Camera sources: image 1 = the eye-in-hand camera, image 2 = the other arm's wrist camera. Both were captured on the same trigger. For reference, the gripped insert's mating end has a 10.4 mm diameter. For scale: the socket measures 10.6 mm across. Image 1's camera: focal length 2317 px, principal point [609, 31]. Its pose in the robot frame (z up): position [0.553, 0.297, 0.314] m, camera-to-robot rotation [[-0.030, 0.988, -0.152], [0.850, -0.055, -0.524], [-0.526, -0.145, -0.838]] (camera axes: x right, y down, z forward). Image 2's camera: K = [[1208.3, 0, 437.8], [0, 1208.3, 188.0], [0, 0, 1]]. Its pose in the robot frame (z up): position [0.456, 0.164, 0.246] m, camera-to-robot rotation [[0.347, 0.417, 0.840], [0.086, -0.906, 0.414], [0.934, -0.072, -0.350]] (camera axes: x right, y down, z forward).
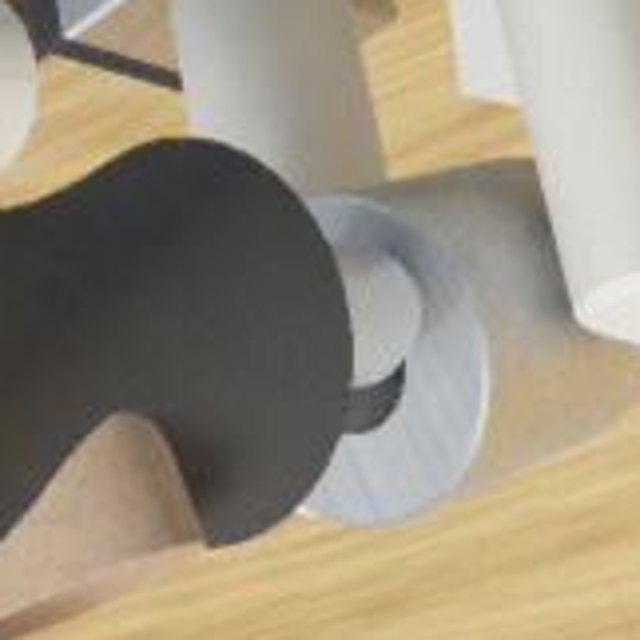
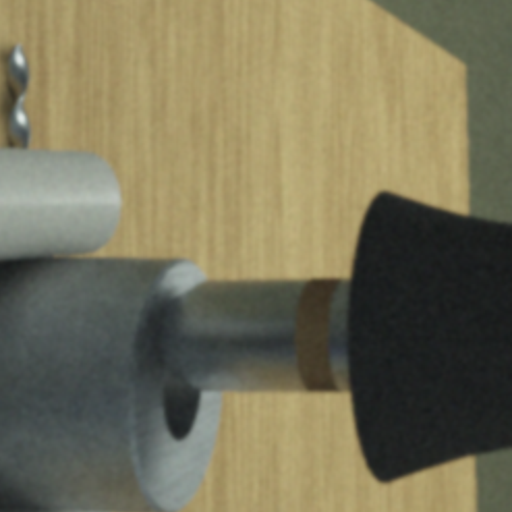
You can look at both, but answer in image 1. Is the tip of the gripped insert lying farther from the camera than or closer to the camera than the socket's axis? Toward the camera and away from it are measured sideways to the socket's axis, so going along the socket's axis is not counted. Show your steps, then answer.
Image 1: leading end at [377, 308], socket at [344, 362]
Image 2: leading end at [179, 335], socket at [183, 384]
Let g be the gap along the axis, d the offset away from image 1's camera, and s the offset downward in image 1
s ≈ -3.0 mm
In image 1 it looks -3.3 mm out along the axis: 0.62 g + 0.78 d + 0.01 s = -3.3
In image 2 it looks -0.6 mm out along the axis: 0.94 g - 0.01 d + 0.35 s = -0.6
Solving: g = 0.4 mm, d = -4.5 mm
Answer: closer
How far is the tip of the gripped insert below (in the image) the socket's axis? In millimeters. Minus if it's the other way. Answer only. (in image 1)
-3.0
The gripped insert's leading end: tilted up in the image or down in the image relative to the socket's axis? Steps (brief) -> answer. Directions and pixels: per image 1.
Leading end at [377, 308]
30 mm back along its center line: [77, 360]
If it were straight, that would be at [80, 395]
The difference has a component of 34.3 px up in the image
At about 16.8 px/mm, that's 34.3 / 16.8 = 2.0 mm
Its tail end leans asin(2.0 / 30) = 4° that way, so its leading end points down in the image
Answer: down
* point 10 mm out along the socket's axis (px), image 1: [256, 390]
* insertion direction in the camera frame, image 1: [0.50, -0.07, 0.86]
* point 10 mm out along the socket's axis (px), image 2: [284, 387]
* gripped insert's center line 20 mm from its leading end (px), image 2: [385, 334]
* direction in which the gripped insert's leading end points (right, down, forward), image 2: [-0.98, 0.03, 0.21]
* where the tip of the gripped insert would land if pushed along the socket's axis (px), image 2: [175, 335]
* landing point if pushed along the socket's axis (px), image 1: [380, 307]
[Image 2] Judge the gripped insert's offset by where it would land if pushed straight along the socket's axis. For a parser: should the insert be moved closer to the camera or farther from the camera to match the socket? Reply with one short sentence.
It should be moved farther from the camera.
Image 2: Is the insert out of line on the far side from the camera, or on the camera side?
On the camera side, 2.8 mm.
